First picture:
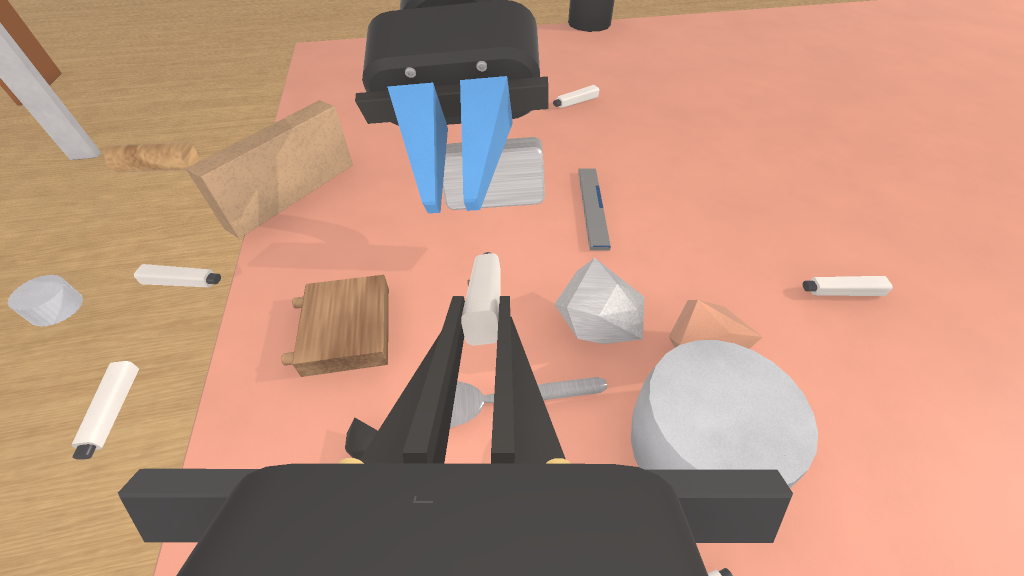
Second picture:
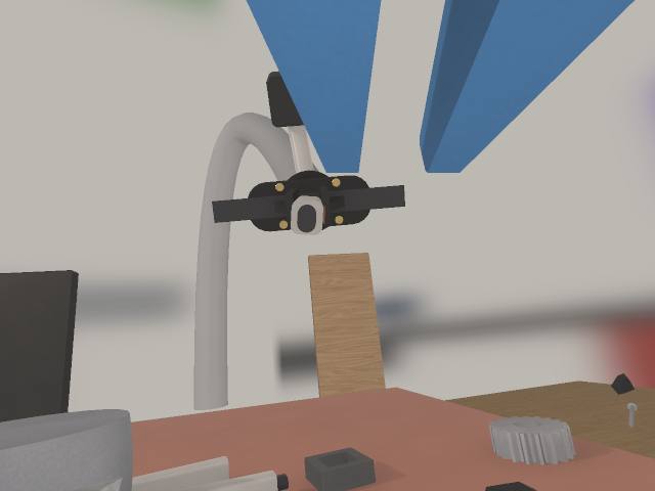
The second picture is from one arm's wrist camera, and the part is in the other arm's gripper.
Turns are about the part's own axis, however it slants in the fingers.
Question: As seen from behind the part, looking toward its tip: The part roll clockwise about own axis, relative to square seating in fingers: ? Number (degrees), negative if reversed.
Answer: -8.3

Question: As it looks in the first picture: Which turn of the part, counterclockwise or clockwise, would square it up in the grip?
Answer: Clockwise
